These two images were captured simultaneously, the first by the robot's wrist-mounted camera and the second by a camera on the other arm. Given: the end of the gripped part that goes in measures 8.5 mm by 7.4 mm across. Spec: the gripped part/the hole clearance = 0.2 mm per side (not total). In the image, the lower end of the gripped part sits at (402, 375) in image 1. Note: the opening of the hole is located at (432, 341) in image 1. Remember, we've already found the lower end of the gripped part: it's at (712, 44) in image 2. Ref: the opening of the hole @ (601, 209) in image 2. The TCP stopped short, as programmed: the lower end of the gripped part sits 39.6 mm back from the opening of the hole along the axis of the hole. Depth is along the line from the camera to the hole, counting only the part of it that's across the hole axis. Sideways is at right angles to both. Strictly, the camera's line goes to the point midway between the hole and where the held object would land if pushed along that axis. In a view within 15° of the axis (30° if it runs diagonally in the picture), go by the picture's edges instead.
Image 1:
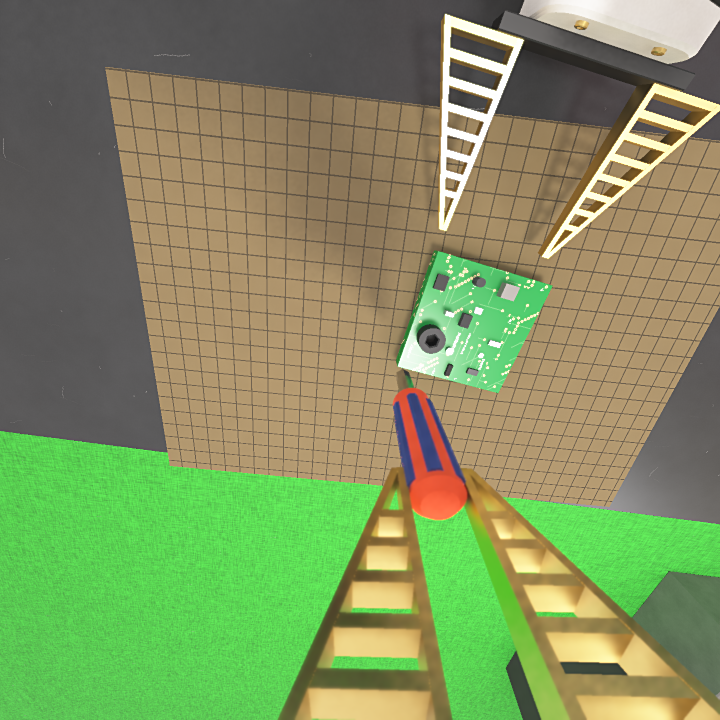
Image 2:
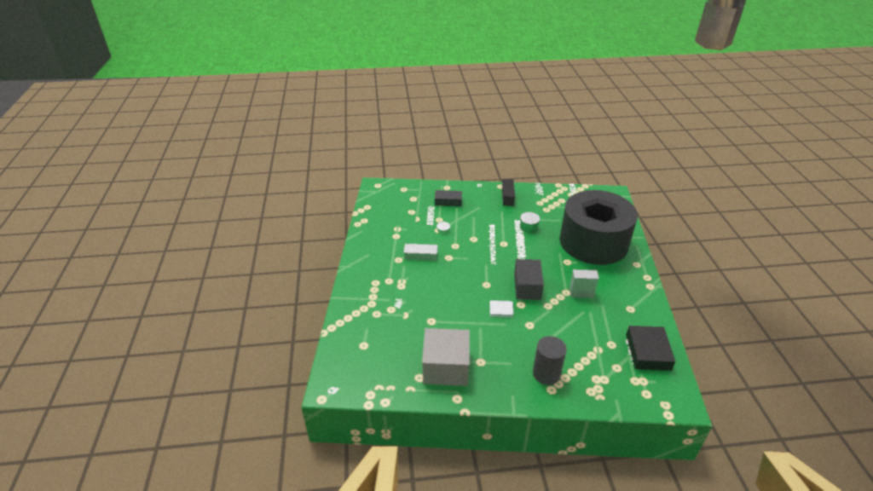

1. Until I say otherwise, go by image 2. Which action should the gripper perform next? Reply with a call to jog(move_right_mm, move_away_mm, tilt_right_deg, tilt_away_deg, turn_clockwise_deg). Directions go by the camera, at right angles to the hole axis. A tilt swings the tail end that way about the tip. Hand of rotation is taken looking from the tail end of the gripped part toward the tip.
jog(-15.6, -21.7, 0, 0, 15)
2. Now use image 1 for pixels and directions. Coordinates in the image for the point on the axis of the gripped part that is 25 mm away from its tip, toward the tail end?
(408, 394)
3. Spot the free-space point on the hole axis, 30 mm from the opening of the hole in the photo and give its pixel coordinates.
(442, 356)
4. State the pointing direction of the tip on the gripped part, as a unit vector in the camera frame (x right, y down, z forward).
[0.02, -0.37, 0.93]
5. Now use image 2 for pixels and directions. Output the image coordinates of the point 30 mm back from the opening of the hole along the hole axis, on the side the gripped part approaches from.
(624, 107)
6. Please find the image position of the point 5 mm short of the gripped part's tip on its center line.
(718, 24)
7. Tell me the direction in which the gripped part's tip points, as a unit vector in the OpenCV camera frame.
[0.00, 0.77, 0.64]
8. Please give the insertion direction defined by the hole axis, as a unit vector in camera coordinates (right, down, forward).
[0.00, 0.77, 0.64]
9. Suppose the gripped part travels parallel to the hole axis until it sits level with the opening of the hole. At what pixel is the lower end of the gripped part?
(670, 181)
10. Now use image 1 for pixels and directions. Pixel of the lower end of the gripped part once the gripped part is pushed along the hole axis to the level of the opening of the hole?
(396, 352)
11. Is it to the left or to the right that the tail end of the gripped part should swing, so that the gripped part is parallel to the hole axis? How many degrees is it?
0°
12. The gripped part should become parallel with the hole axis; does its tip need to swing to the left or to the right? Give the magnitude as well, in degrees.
0°
